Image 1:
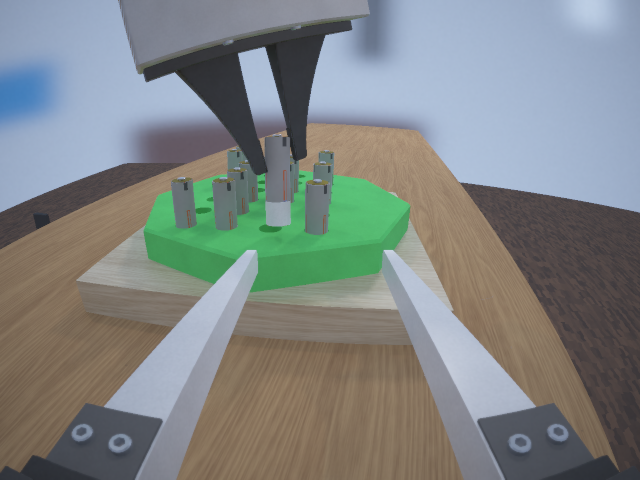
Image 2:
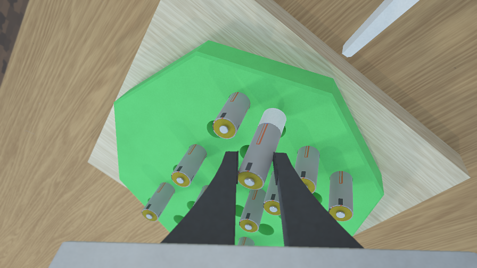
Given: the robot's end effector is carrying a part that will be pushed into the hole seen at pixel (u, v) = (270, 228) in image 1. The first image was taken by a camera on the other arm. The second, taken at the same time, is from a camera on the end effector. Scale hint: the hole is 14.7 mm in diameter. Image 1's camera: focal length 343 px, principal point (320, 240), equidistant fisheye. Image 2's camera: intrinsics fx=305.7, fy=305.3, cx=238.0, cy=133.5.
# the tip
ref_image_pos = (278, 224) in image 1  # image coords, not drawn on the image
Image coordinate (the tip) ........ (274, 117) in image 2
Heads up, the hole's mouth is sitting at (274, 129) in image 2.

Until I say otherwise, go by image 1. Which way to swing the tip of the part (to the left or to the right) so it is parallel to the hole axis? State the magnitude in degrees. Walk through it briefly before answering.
Tip at (278, 224)
50 mm back along its center line: (277, 136)
If it were straight, that would be at (277, 137)
The difference has a component of 0.3 px to the left
At about 1.83 px/mm, that's 0.3 / 1.83 = 0.2 mm
Its back end leans asin(0.2 / 50) = 0° that way
Final answer: 0°
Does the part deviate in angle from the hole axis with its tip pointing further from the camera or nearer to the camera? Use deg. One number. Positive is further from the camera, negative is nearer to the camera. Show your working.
If it were straight, the part would be seen about 69° from end-on
It's seen about 78° from end-on
Its back end leans 78 - 69 = 9° further from the camera, so its tip points nearer to the camera
Final answer: -9
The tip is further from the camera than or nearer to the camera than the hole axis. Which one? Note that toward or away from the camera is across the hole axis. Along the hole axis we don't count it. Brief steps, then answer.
Image 1: tip at (278, 224), hole at (270, 228)
Image 2: tip at (274, 117), hole at (274, 129)
Let g be the gap along the axis, d the offset away from image 1's camera, and s the offset to the right in image 1
s ≈ 4.9 mm
In image 1 it looks 2.2 mm out along the axis: 0.93 g + 0.37 d = 2.2
In image 2 it looks -6.9 mm out along the axis: 0.58 g + 0.8 d - 0.17 s = -6.9
Solving: g = 7.6 mm, d = -13.1 mm
Final answer: nearer
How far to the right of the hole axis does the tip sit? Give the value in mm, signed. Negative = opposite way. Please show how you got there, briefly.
Tip at (278, 224), hole at (270, 228)
Gap along the axis ≈ 7.5 mm
Pushed straight in, it lands at (278, 236)
Its miss has a component of 8.1 px to the right
Scale that way ≈ 1.65 px/mm
Offset = 8.1 / 1.65 = 4.9 mm
Final answer: 4.9
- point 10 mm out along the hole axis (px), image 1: (269, 212)
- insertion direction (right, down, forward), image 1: [-0.03, 0.92, 0.40]
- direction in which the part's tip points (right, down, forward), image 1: [0.00, 0.97, 0.26]
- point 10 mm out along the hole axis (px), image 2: (271, 138)
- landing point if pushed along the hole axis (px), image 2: (276, 110)
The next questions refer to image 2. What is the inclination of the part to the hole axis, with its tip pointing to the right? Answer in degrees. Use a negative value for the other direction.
1
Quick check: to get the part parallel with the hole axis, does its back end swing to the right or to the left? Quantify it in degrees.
right, 1°
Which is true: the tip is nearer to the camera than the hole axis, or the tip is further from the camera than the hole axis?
nearer
